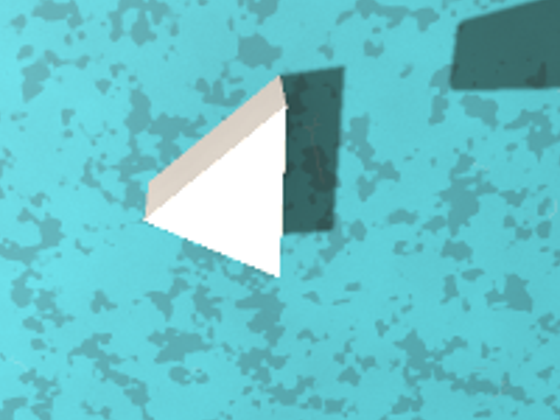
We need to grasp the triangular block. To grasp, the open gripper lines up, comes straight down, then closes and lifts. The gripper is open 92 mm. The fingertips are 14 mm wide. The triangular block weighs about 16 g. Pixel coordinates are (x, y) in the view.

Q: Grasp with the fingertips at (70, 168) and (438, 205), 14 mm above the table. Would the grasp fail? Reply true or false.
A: false
